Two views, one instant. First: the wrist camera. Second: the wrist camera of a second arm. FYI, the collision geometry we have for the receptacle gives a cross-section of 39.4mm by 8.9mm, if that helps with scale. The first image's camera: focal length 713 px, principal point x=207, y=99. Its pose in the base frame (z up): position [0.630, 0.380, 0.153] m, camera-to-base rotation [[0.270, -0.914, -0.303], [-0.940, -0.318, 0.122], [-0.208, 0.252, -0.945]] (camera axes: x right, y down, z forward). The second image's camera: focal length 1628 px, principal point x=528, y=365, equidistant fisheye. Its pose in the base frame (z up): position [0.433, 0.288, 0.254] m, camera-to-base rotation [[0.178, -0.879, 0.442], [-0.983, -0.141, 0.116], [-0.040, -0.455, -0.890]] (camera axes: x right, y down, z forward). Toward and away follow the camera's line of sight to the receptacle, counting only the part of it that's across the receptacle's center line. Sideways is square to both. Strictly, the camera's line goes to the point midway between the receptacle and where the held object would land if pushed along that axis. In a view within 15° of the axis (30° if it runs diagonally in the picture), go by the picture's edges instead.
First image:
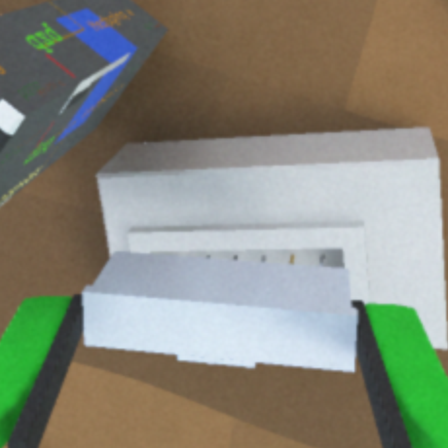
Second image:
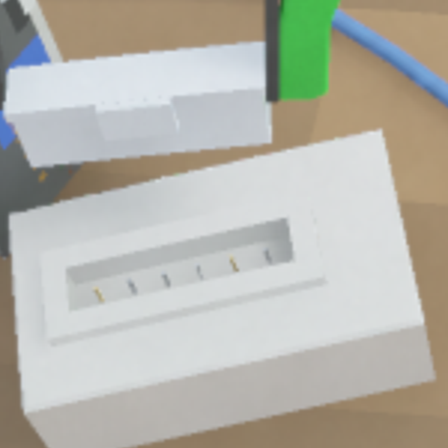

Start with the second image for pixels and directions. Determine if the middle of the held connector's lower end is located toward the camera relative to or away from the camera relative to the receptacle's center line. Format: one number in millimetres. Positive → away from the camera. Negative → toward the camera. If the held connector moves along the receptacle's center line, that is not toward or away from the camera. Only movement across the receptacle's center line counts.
9
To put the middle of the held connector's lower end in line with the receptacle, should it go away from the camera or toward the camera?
toward
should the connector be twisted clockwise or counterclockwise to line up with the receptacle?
counterclockwise
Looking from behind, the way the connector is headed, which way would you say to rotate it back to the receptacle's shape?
Counterclockwise.
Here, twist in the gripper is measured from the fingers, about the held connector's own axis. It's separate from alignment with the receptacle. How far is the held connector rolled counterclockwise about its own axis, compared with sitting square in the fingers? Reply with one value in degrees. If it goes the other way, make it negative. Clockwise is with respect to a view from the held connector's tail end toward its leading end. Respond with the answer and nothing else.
0
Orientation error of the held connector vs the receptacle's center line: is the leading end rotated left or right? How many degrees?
left, 3°
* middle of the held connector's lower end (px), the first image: x=228, y=281
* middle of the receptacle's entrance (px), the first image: x=245, y=270
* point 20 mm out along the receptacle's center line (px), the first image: x=227, y=324
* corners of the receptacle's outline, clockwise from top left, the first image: x=149, y=251, x=343, y=248, x=346, y=289, x=155, y=290
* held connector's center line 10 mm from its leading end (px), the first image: x=220, y=313
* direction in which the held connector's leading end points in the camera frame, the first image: [0.16, -0.24, 0.96]
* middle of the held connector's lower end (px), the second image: x=151, y=134
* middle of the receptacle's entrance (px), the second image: x=178, y=264
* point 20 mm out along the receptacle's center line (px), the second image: x=150, y=200
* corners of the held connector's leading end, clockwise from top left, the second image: x=35, y=126, x=270, y=101, x=271, y=144, x=32, y=168
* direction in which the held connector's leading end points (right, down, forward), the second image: [-0.01, 0.47, 0.88]
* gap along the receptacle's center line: 23 mm
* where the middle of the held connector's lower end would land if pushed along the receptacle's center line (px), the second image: x=182, y=212
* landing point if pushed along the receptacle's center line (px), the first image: x=250, y=223
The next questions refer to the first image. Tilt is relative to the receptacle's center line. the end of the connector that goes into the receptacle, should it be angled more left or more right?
right
